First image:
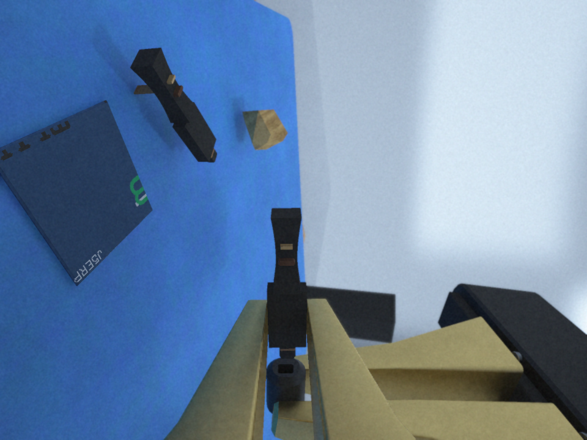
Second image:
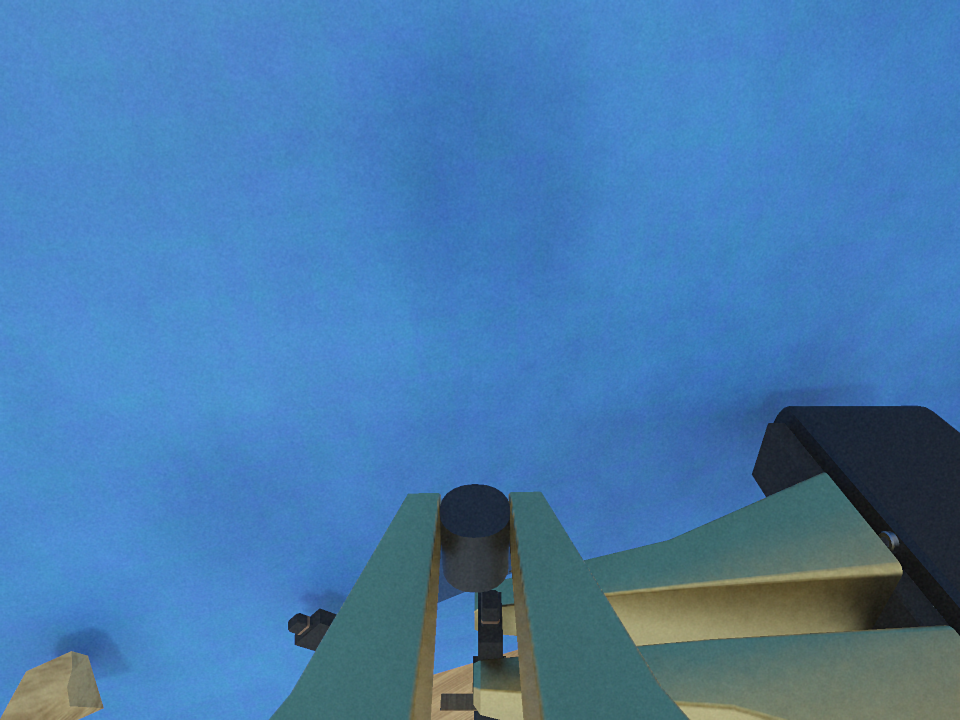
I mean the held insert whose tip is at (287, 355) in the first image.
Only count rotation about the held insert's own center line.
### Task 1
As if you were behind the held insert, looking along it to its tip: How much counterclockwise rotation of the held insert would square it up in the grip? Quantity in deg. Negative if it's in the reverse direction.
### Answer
0
